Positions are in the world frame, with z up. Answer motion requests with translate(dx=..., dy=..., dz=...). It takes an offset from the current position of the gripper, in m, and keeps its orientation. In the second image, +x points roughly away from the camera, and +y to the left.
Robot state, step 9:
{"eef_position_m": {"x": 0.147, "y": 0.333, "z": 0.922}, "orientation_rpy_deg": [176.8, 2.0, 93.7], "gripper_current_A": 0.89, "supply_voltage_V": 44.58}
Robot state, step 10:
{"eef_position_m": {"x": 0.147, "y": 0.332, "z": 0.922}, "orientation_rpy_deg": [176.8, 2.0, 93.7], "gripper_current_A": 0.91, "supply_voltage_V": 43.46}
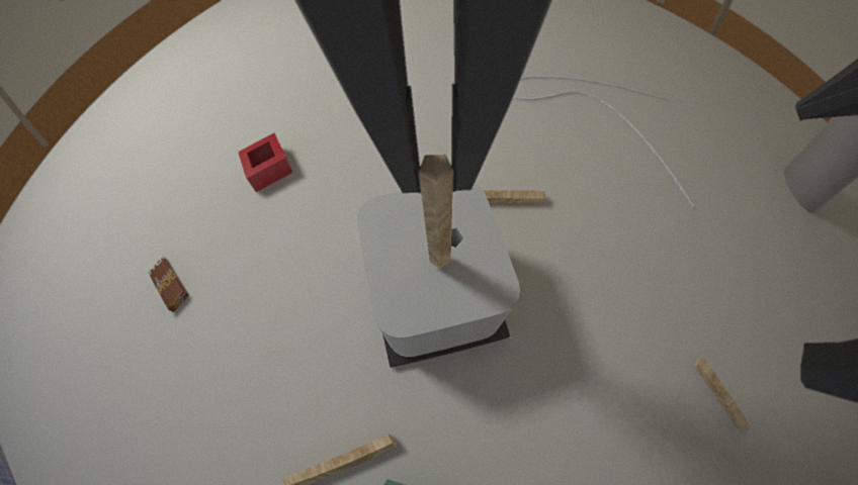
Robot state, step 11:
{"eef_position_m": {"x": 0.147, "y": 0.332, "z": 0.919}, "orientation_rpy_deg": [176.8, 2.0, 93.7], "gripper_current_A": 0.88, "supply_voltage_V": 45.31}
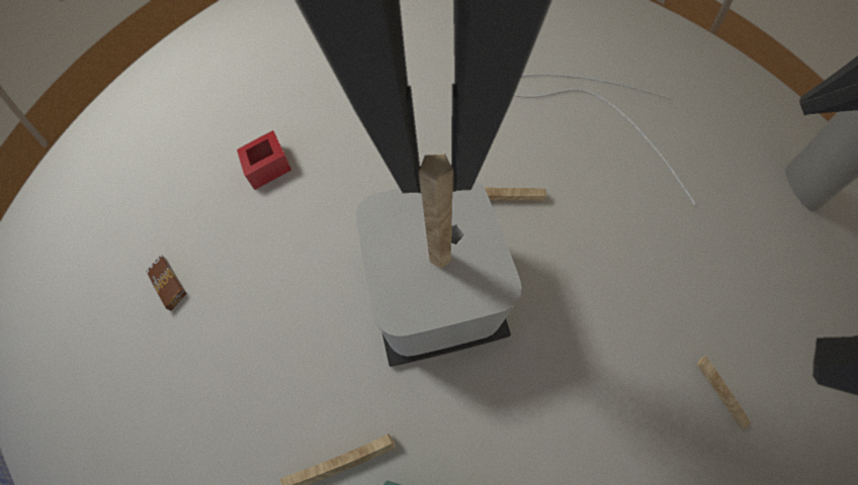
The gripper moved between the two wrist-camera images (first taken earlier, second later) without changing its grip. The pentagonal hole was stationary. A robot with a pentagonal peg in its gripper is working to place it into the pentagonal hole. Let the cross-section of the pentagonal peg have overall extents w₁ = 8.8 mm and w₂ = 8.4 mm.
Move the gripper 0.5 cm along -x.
translate(dx=-0.005, dy=0.000, dz=0.000)
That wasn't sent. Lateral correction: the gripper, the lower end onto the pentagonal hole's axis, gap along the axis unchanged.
translate(dx=0.012, dy=-0.005, dz=0.000)
